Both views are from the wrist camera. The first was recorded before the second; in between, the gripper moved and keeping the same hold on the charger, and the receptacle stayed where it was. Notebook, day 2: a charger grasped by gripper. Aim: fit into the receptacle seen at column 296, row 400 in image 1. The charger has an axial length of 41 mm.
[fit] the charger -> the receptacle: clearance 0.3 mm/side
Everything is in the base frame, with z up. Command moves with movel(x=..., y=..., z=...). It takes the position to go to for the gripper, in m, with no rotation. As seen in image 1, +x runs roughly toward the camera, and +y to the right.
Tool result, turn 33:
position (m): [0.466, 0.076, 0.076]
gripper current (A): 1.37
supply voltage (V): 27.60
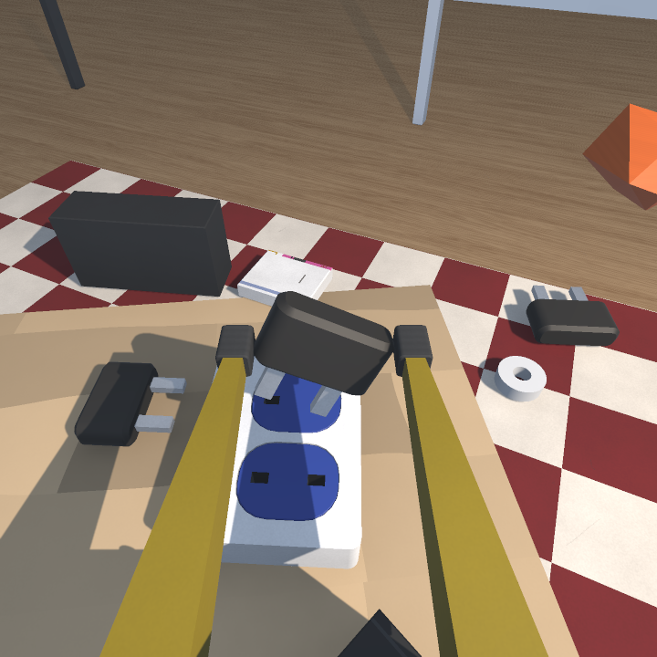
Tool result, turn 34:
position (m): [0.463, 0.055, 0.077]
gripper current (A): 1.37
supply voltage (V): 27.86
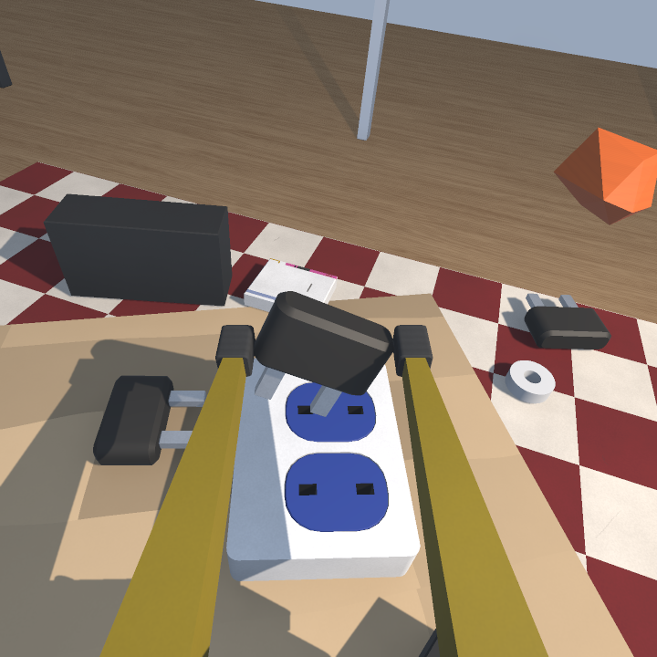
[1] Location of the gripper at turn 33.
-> [0.466, 0.076, 0.076]
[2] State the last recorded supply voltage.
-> 27.86 V
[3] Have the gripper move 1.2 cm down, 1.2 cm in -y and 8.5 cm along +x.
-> movel(x=0.548, y=0.043, z=0.065)
